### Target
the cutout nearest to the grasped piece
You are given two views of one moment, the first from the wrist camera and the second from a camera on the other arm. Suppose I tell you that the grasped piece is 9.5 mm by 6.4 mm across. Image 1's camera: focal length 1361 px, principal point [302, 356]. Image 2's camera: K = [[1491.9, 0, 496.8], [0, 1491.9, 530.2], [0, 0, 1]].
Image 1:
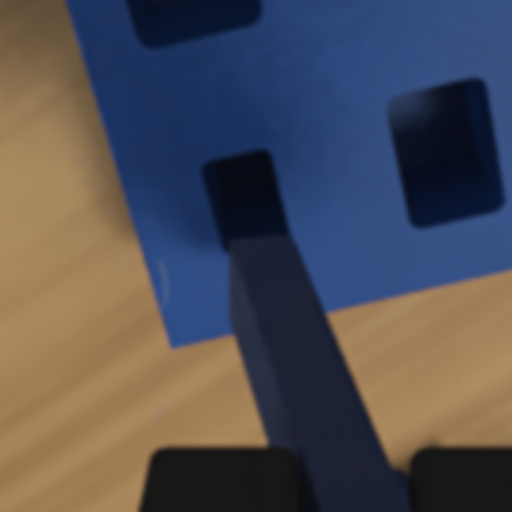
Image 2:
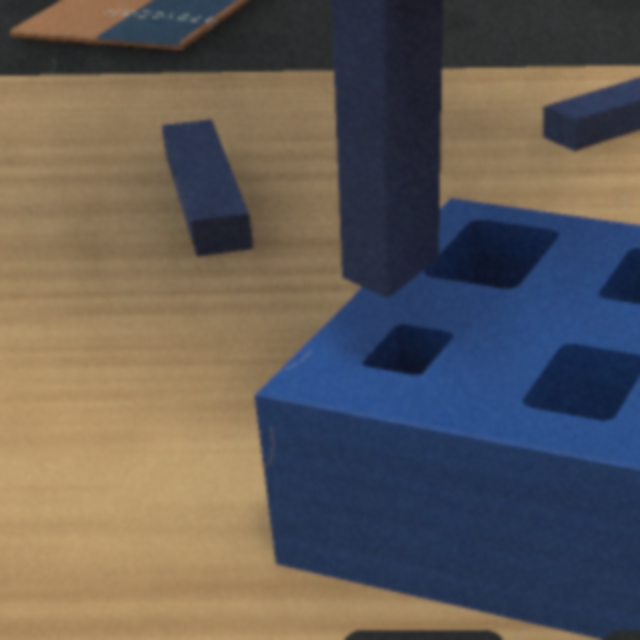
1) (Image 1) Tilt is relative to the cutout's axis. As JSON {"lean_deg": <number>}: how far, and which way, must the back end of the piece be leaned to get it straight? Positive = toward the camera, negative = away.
{"lean_deg": 7}
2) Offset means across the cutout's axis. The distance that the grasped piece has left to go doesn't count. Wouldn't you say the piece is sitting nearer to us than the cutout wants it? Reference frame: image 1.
No
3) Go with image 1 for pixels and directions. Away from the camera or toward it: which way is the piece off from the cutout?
away
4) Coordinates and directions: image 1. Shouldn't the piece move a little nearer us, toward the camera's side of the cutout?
Yes
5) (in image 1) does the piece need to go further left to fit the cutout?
yes
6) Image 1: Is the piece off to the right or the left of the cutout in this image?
The right
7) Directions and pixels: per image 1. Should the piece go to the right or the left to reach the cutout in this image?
The left
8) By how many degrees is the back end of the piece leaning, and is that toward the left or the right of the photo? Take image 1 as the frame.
8°, toward the right.
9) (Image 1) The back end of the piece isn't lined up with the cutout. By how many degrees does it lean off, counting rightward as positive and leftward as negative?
+8°
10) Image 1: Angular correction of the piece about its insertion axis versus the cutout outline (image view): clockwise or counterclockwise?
counterclockwise
